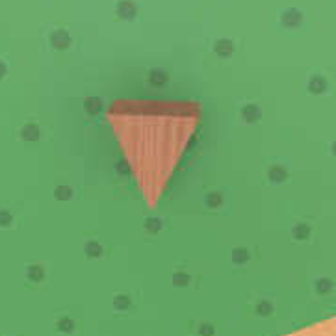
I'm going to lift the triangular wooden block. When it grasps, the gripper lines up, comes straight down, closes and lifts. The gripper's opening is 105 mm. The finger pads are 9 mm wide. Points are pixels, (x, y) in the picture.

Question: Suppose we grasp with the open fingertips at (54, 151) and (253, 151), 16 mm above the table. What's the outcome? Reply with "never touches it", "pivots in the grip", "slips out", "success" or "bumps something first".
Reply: success
